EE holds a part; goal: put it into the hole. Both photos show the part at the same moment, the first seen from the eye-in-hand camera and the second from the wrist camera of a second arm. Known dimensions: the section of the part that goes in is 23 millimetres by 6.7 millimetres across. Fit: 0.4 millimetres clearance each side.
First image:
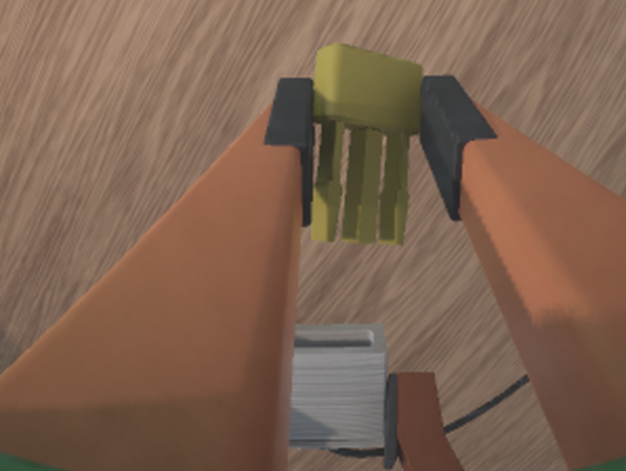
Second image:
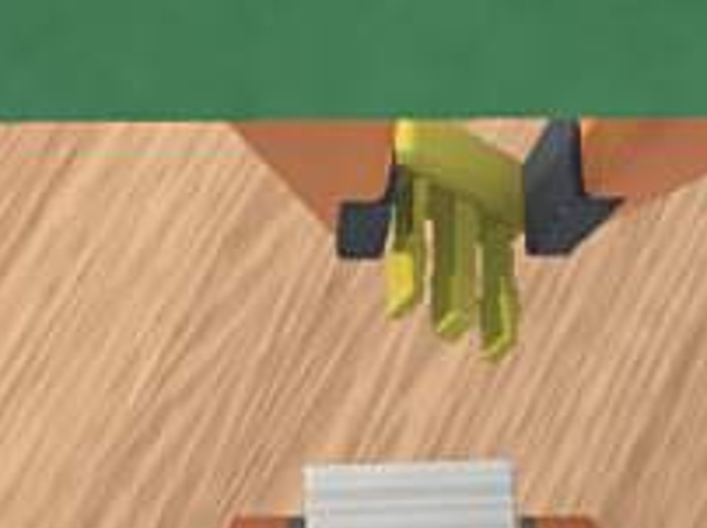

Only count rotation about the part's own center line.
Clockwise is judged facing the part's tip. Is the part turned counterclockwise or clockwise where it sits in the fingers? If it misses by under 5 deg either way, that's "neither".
Clockwise
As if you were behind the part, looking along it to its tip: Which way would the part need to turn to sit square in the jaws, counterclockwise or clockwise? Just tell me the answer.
Clockwise
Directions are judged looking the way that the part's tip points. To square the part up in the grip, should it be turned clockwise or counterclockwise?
Clockwise
